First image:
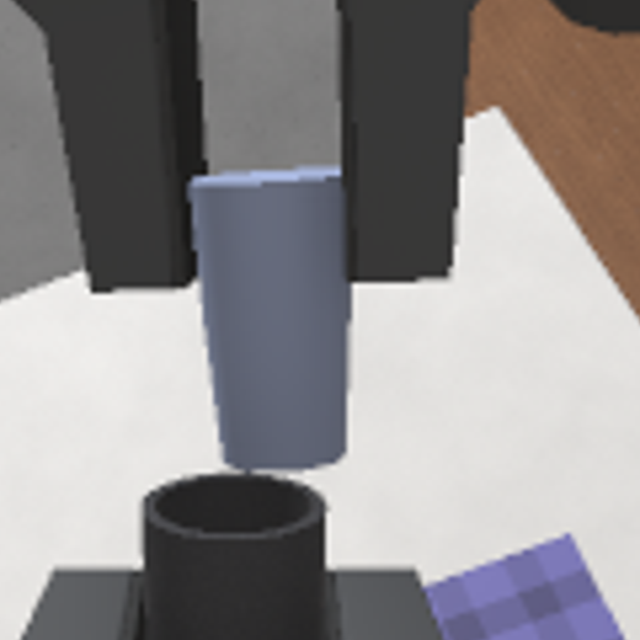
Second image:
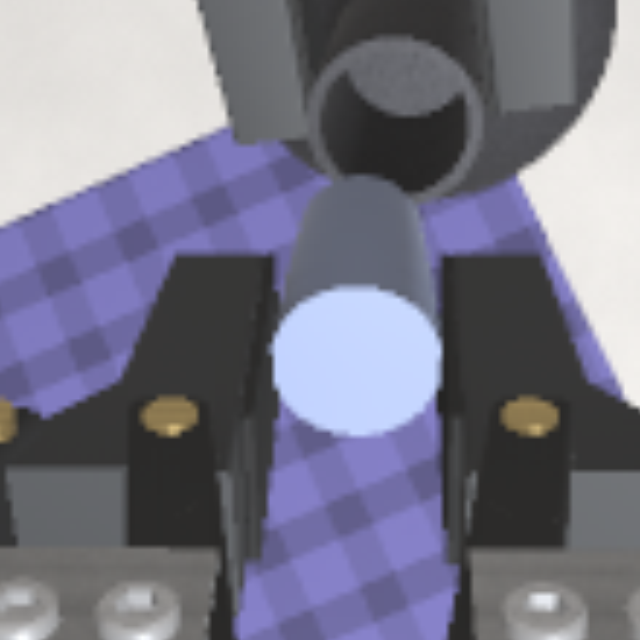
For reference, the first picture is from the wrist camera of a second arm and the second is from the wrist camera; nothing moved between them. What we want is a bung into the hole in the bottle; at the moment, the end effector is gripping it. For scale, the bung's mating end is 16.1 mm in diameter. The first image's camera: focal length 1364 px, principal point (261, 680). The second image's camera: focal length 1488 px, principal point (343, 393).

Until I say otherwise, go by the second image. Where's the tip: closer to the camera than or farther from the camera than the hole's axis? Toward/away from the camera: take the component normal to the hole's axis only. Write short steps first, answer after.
The second image: tip at (361, 231), hole at (394, 125)
The first image: tip at (283, 455), hole at (233, 504)
Let g be the gap along the axis, d the offset away from the second image's camera, and s the offset to the right in the second image
s ≈ -1.2 mm
In the second image it looks 12.6 mm out along the axis: 0.31 g + 0.95 d + 0.01 s = 12.6
In the first image it looks 5.4 mm out along the axis: 0.93 g + 0.33 d + 0.13 s = 5.4
Solving: g = 1.4 mm, d = 12.8 mm
Answer: Farther
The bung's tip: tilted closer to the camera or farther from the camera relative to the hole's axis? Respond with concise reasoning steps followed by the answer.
If it were straight, the bung would be seen about 23° from end-on
It's seen about 26° from end-on
Its tail end leans 26 - 23 = 3° farther from the camera, so its tip points closer to the camera
Answer: Closer
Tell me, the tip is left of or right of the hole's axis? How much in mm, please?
Left, 1.2 mm
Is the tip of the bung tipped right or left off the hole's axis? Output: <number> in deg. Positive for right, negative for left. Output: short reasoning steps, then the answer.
Tip at (361, 231)
20 mm back along its center line: (358, 314)
If it were straight, that would be at (345, 303)
The difference has a component of 14.9 px right
At about 9.59 px/mm, that's 14.9 / 9.59 = 1.6 mm
Its tail end leans asin(1.6 / 20) = 5° that way, so its tip points left
Answer: -5
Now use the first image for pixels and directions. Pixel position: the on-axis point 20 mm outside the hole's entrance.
(231, 315)
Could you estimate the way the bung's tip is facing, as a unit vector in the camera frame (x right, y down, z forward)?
[0.06, 0.91, 0.41]
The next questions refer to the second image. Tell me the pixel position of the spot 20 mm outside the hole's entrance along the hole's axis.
(381, 187)
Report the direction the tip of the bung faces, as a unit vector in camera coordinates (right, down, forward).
[0.03, -0.53, 0.85]
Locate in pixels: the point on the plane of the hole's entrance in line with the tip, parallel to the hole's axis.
(362, 227)
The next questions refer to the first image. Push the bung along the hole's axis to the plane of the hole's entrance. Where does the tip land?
(283, 467)
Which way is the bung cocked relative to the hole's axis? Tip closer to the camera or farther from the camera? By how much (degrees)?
Closer, 4 degrees
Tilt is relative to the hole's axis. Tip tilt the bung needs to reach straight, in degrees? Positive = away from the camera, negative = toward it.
+4°
